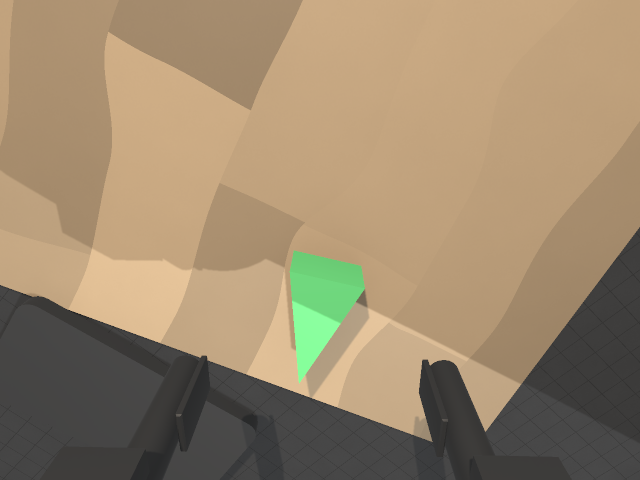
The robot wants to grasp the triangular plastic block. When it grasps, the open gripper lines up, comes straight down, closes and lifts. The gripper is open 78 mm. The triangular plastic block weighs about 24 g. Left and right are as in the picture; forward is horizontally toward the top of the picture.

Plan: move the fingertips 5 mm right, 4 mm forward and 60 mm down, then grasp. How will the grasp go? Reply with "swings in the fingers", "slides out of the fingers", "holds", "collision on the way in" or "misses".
holds

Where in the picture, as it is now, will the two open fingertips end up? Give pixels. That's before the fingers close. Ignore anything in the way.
(249, 287) and (407, 290)

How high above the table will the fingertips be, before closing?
11 mm
